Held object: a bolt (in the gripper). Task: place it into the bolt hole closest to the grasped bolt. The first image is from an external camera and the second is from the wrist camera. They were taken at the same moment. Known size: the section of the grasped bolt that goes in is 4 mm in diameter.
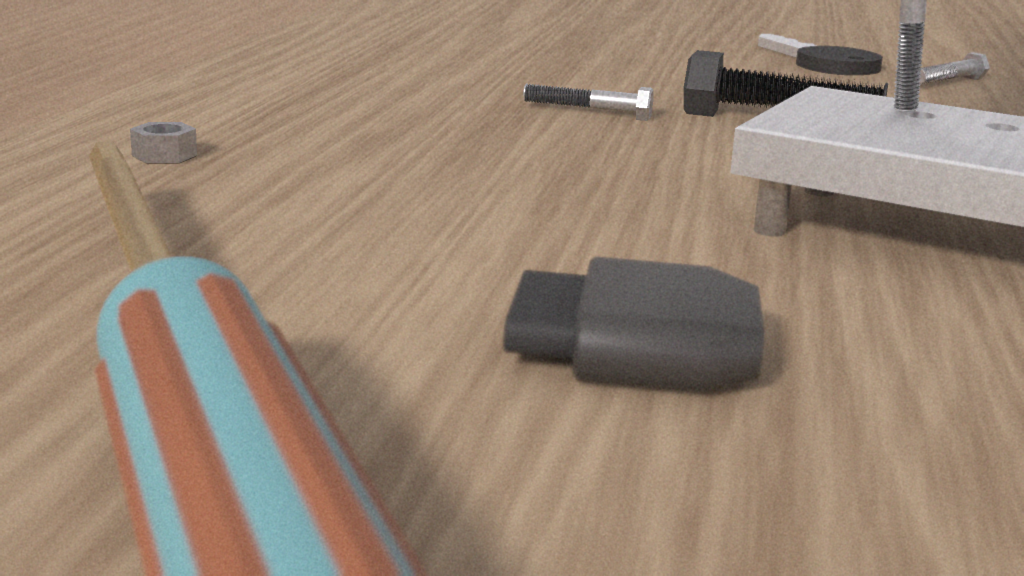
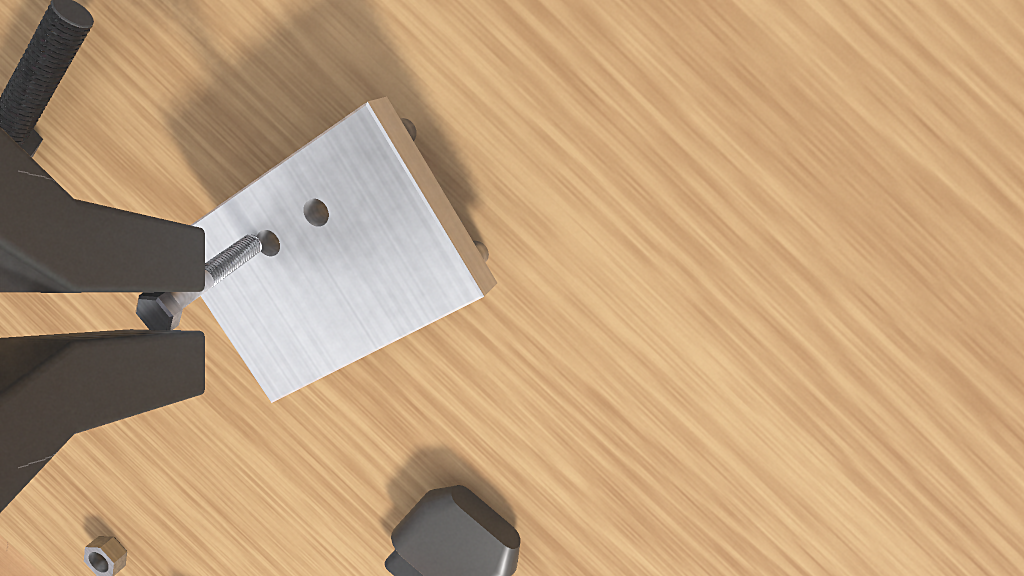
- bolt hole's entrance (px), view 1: [920, 114]
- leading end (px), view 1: [905, 108]
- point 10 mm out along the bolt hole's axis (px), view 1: [930, 52]
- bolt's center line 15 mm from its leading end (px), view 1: [912, 16]
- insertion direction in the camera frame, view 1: [-0.04, 0.93, 0.36]
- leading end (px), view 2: [252, 243]
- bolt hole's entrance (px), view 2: [268, 243]
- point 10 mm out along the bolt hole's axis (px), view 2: [233, 260]
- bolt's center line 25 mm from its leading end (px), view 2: [160, 309]
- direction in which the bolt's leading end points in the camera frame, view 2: [0.29, -0.46, 0.84]
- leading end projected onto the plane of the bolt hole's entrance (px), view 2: [254, 243]
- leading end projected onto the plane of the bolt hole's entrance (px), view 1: [905, 110]
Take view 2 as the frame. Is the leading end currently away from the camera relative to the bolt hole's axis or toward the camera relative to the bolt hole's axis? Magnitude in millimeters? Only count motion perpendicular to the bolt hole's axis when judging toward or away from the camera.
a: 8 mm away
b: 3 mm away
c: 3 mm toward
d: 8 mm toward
b
